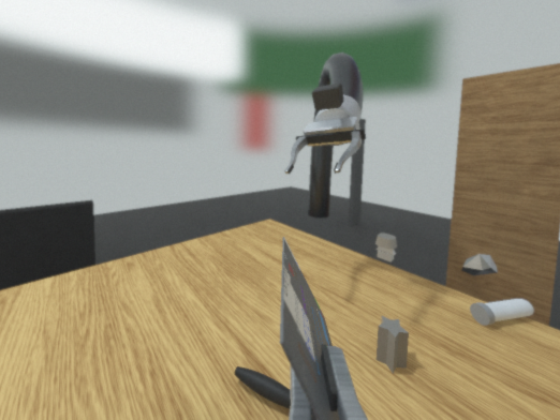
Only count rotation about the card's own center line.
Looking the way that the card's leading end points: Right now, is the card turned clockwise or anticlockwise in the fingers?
Anticlockwise

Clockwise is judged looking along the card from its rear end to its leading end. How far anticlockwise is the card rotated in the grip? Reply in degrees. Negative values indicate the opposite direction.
+29

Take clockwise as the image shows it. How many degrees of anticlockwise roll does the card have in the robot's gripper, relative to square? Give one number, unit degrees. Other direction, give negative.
+29

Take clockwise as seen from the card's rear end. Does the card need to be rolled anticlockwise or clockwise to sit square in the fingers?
Clockwise
